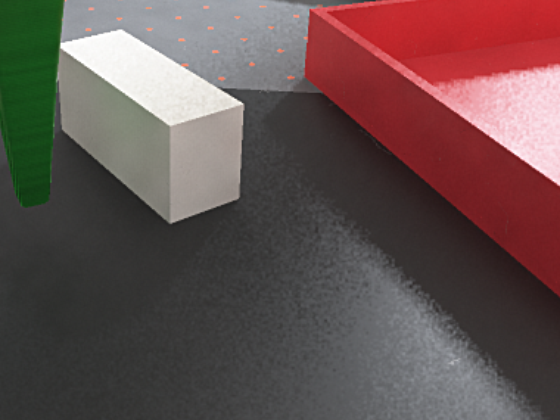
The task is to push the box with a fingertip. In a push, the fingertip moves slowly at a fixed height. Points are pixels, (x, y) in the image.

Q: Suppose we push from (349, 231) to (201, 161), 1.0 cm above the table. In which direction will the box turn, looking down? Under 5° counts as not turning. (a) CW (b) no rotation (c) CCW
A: b
